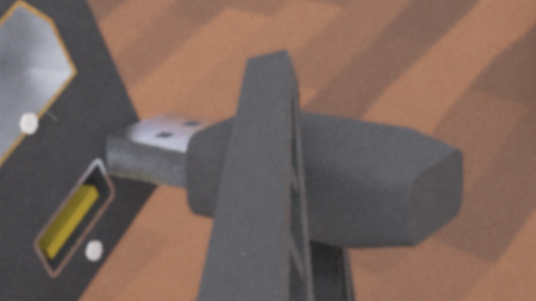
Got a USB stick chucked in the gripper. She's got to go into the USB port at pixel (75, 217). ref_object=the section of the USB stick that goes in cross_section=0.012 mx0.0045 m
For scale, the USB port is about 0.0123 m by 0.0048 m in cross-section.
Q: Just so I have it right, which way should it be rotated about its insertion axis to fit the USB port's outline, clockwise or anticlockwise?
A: Anticlockwise
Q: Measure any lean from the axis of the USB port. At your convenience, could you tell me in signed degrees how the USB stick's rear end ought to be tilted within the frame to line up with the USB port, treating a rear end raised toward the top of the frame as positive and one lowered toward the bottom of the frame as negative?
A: +3.0°
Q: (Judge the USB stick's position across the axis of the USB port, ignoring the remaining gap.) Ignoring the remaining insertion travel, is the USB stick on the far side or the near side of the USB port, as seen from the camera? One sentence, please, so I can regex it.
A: It is on the far side.
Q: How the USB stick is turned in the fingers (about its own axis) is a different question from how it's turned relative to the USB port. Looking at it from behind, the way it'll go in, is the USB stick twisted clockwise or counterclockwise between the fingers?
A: clockwise
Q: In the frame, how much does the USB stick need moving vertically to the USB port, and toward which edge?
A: 9 mm, toward the bottom edge
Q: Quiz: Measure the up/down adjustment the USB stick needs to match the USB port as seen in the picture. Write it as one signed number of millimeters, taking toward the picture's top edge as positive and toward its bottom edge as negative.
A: -9 mm
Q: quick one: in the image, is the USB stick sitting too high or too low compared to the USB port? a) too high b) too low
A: a
